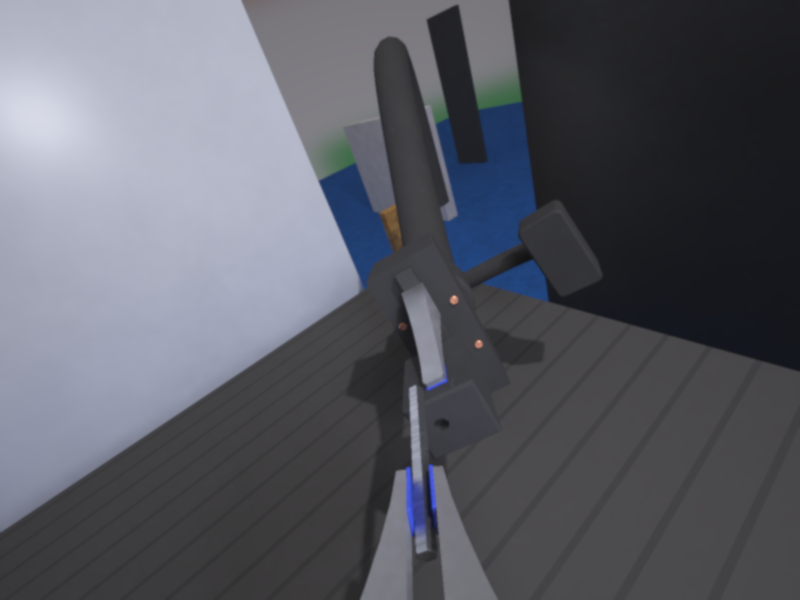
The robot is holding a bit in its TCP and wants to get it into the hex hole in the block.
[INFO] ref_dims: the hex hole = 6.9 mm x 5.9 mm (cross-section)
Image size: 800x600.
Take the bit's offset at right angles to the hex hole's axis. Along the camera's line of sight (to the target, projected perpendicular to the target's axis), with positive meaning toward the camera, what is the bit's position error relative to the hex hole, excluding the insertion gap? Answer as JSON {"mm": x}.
{"mm": 22}
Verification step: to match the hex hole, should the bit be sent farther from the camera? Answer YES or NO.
YES
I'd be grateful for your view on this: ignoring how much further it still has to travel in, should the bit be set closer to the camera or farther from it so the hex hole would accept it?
farther
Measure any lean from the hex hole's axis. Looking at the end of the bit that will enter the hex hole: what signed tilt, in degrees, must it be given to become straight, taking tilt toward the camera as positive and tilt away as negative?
-8.6°
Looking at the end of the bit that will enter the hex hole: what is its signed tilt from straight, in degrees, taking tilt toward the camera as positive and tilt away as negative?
8.6°
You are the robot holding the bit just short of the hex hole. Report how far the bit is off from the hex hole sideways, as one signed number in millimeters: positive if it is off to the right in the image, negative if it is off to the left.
-9 mm
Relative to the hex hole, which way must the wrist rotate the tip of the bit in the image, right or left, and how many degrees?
Right, 1.9 degrees
